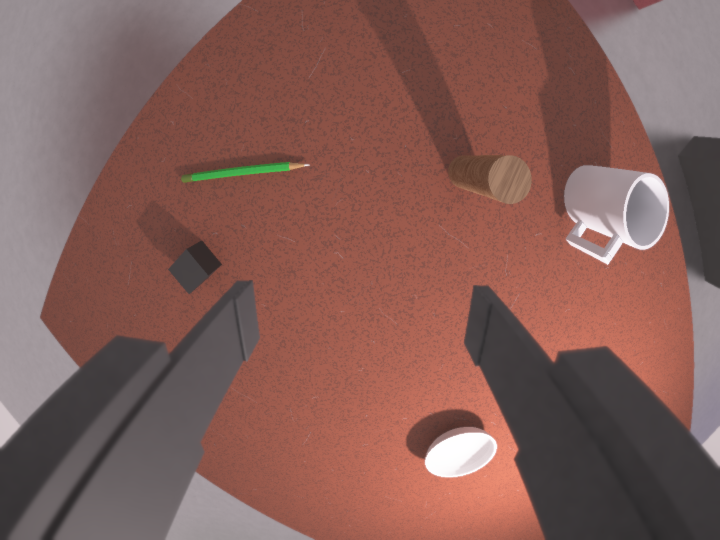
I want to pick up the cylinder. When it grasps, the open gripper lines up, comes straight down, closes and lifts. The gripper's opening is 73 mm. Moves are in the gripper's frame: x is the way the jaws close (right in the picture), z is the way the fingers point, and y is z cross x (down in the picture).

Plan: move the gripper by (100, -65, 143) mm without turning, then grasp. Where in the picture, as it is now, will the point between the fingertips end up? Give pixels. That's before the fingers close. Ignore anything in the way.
(497, 149)

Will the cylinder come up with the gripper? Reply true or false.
false

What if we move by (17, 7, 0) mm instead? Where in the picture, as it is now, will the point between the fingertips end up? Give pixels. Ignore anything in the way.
(411, 332)

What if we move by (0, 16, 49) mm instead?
(362, 296)
